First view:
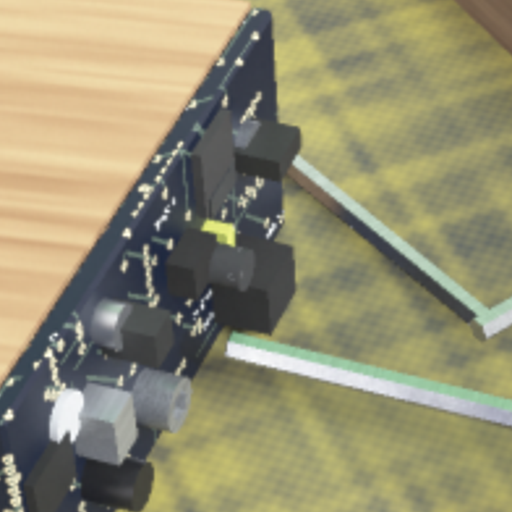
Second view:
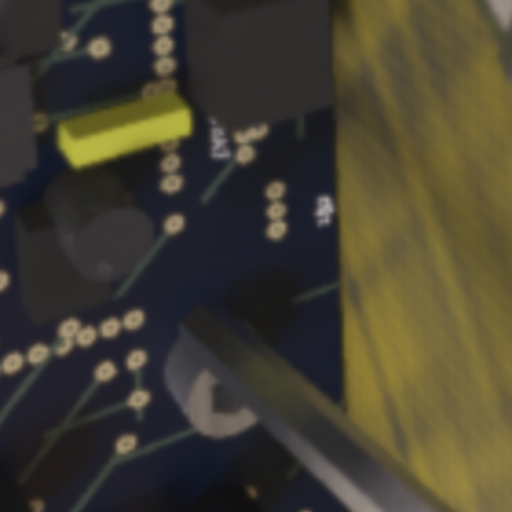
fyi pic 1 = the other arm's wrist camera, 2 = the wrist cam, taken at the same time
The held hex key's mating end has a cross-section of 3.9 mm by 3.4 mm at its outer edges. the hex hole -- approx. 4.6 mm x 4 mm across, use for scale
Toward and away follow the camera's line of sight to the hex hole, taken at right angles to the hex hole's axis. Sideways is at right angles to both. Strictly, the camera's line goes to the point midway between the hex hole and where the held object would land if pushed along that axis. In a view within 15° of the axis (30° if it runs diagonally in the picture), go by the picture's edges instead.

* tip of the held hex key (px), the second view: (200, 324)
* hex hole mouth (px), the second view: (235, 391)
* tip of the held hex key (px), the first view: (228, 345)
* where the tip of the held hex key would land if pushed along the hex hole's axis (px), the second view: (185, 304)
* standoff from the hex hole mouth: 3.5 mm
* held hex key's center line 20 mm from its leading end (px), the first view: (369, 379)
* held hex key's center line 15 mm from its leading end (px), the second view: (286, 403)
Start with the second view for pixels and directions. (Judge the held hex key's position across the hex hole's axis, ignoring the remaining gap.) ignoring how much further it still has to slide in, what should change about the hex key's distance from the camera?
make it farther
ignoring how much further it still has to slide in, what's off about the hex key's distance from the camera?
it's too close
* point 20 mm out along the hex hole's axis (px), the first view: (317, 439)
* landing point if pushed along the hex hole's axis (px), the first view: (205, 339)
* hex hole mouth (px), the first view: (180, 405)
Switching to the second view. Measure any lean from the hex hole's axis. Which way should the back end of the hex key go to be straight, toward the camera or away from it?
Away from the camera, by 2°.
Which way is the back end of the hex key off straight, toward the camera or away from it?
Toward the camera, by 2°.
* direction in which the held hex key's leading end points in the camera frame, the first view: [-0.96, -0.24, 0.15]
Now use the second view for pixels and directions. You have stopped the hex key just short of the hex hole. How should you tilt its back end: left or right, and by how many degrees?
Left, 6°
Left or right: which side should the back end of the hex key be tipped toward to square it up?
Left
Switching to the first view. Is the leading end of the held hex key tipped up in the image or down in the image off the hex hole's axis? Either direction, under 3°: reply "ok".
ok
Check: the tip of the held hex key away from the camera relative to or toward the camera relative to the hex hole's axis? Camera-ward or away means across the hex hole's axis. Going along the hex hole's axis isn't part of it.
away
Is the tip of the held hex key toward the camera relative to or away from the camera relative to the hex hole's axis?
away
